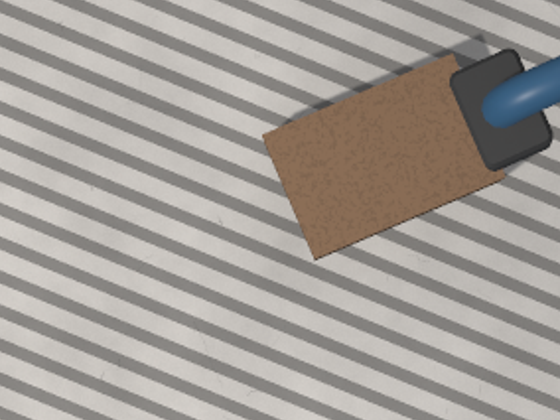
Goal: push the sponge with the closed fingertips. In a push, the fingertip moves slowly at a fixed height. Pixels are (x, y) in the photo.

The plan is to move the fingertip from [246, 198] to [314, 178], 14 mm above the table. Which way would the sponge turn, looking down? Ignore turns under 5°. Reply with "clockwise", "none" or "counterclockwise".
none
